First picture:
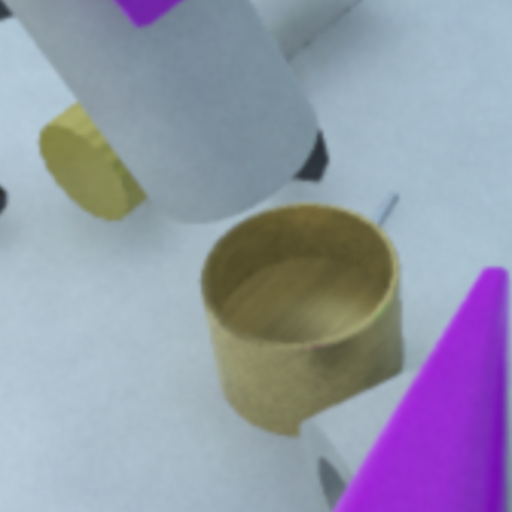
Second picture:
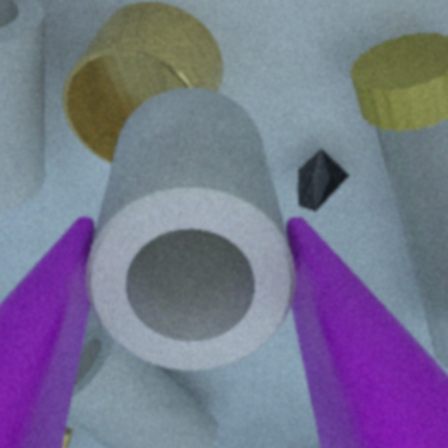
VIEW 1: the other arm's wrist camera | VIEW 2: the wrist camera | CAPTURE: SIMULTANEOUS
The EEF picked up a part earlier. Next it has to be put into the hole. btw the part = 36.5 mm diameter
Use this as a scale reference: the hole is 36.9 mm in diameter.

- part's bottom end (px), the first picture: (234, 155)
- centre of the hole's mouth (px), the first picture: (300, 270)
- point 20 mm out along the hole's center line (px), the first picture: (292, 198)
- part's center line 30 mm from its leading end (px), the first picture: (159, 41)
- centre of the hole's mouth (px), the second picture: (131, 114)
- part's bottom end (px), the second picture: (189, 159)
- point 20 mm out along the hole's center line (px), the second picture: (108, 158)
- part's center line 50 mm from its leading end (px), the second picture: (190, 256)
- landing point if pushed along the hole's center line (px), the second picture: (204, 120)
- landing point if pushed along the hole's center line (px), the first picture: (244, 216)
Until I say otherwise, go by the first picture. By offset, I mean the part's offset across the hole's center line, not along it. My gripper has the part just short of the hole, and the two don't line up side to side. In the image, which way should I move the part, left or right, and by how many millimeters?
Right, 9.8 mm
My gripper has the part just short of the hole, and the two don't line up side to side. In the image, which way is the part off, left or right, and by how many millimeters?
Left, 9.8 mm
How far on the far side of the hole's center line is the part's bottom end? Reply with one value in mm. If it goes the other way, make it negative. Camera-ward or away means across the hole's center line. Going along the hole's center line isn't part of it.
17.6
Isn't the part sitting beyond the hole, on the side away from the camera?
Yes
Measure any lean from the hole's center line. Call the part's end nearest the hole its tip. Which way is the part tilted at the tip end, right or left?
Right
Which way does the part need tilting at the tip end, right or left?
Left
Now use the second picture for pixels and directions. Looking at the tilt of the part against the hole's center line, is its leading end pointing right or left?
left
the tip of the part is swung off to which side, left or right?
left
